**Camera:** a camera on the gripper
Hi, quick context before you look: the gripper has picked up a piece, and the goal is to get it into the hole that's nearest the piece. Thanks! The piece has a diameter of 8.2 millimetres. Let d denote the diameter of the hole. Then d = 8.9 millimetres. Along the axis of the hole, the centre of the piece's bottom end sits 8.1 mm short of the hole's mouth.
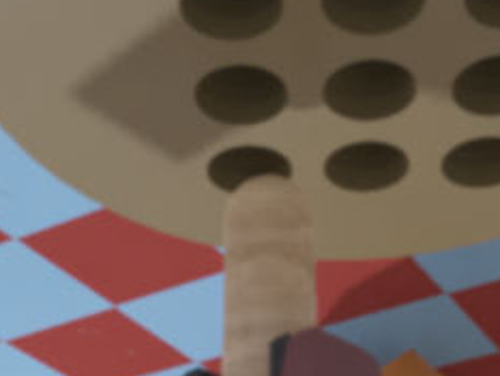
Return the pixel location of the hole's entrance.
[241, 96]

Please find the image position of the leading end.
[269, 182]

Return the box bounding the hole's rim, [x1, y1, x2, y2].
[193, 64, 288, 125]

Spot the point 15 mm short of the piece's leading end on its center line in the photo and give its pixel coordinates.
[269, 330]

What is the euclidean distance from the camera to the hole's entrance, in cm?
10.9 cm

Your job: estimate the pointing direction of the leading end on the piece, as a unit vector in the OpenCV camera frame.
[0.00, -0.90, 0.43]

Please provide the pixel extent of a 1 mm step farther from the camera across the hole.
6.9

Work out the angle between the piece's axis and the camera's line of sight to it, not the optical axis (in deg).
58°

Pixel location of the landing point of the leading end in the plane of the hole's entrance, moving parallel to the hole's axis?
[268, 113]

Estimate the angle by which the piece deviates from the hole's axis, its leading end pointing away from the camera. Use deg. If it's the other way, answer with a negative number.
-3

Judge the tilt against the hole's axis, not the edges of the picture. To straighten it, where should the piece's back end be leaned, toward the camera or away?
It should be leaned toward the camera.

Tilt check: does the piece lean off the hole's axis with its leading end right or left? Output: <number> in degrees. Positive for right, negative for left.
0

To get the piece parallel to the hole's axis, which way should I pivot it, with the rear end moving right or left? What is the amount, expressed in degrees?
0°

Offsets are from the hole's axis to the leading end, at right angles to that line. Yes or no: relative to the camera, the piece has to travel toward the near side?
Yes

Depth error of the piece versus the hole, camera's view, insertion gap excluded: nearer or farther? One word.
farther
